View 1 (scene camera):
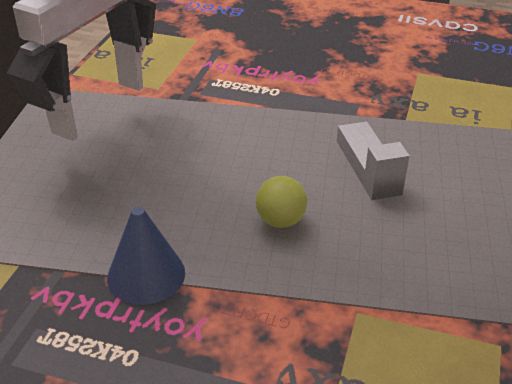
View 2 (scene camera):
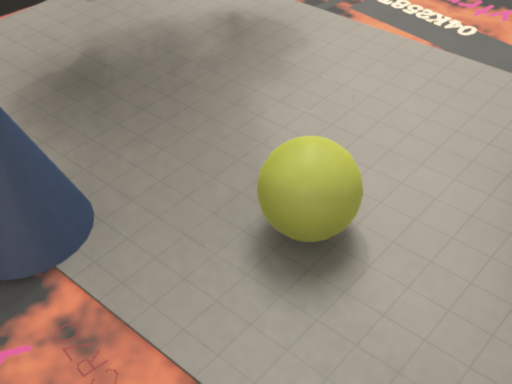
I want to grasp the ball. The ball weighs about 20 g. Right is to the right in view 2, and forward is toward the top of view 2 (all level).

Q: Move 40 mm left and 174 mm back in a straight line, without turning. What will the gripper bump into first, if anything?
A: Nothing
